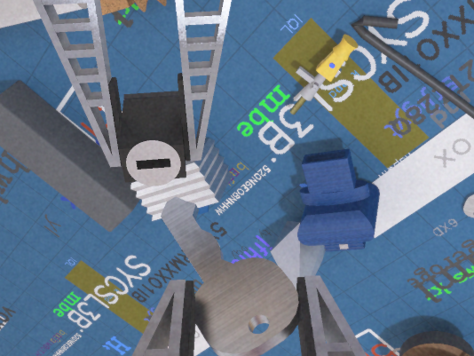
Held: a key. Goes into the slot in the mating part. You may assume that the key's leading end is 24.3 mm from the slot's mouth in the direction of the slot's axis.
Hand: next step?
Tilt the key's rear end 22° left, pivoting on its tip. Roll it 17° clockwise, as seen from its rear end. Move the key 4.6 mm left and 5.2 mm to the far side. Then slide it straight in.
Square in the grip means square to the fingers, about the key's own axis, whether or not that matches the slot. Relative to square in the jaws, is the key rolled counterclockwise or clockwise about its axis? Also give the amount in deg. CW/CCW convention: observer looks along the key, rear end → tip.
16° counterclockwise
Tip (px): [172, 202]
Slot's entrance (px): [153, 163]
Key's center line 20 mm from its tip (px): [210, 255]
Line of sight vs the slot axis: 33°
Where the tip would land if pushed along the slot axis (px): [170, 147]
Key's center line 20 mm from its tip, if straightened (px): [174, 260]
